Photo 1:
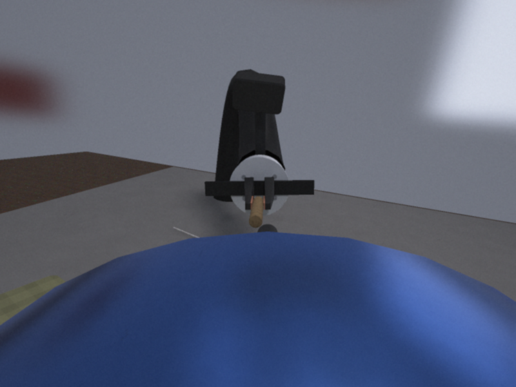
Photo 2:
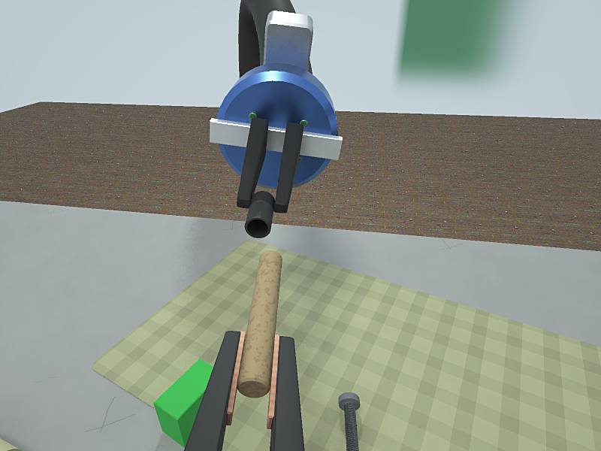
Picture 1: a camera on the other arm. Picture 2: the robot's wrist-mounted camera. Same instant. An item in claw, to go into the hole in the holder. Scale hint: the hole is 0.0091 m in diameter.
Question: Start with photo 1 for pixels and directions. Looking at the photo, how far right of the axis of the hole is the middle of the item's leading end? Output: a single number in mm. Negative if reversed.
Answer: -7.6
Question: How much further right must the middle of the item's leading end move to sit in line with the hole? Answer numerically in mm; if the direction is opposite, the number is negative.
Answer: 7.6
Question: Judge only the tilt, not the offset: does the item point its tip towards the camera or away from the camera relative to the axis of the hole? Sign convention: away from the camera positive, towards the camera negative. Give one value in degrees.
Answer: 0
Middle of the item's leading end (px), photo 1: (255, 221)
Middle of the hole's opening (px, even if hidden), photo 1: (267, 233)
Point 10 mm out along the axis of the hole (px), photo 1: (267, 227)
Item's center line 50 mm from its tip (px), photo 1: (258, 202)
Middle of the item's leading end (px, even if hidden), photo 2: (271, 258)
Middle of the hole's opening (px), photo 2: (257, 228)
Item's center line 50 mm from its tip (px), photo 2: (255, 371)
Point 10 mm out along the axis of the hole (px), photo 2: (254, 241)
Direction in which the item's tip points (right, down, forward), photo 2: [0.03, -0.55, 0.84]
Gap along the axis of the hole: 20.1 mm
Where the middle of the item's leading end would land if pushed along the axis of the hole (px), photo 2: (275, 229)
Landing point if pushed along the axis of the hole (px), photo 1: (254, 232)
